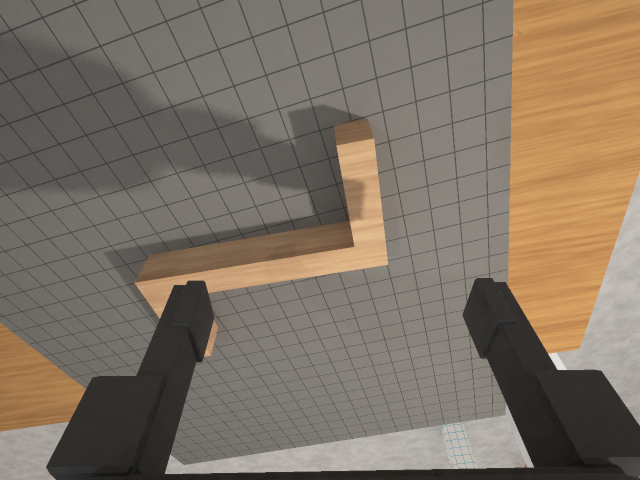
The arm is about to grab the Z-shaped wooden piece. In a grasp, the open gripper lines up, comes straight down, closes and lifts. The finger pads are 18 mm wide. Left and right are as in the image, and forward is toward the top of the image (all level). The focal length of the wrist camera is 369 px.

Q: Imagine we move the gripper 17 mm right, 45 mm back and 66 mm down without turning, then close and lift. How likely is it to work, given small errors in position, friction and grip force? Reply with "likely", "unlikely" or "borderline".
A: unlikely

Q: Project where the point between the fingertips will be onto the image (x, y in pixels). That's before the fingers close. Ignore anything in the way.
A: (358, 269)

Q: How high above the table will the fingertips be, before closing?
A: 10 mm

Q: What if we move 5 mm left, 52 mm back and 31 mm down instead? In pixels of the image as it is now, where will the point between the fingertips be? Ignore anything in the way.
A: (324, 322)

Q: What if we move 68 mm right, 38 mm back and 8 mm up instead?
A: (494, 370)

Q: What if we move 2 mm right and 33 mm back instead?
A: (341, 350)

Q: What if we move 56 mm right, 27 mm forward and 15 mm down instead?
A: (490, 217)
